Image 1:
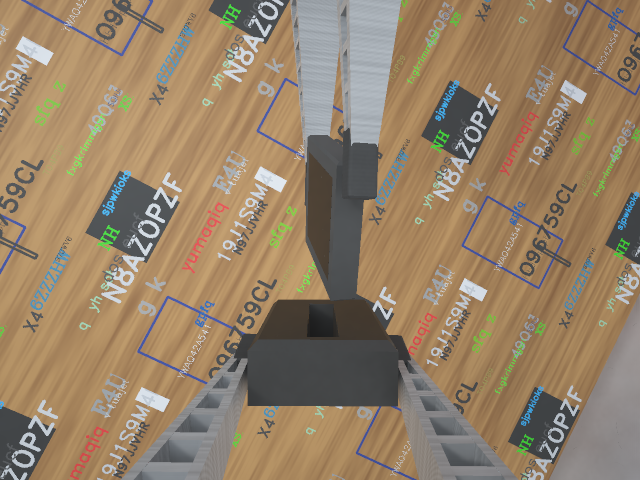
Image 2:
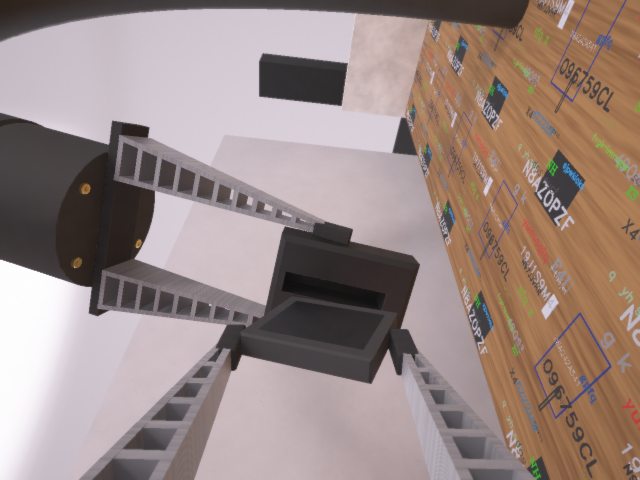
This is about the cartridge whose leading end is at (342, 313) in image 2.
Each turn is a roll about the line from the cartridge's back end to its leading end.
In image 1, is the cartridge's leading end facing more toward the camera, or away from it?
away
